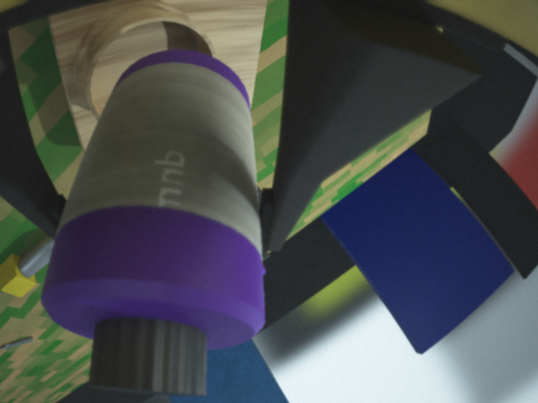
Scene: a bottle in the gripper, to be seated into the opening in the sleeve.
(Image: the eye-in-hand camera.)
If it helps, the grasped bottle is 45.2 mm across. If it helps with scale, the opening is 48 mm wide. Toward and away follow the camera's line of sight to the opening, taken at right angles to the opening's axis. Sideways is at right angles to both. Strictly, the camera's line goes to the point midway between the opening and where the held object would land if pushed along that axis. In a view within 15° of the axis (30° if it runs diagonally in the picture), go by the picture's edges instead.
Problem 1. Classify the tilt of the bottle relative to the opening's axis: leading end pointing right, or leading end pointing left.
Right
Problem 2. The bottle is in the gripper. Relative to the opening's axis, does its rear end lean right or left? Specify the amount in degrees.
Left, 26°
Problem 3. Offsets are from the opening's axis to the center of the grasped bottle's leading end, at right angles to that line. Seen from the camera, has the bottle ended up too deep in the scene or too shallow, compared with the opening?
Too deep
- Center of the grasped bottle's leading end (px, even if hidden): [180, 107]
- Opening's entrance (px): [155, 82]
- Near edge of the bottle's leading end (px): [147, 59]
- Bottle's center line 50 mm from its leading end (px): [160, 238]
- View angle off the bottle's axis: 36°
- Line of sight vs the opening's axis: 31°
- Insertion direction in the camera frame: [-0.47, -0.77, 0.43]
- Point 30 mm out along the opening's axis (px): [186, 120]
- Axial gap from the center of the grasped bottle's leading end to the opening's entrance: 19.8 mm
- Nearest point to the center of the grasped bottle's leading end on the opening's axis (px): [174, 105]
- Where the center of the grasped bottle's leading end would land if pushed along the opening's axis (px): [160, 84]
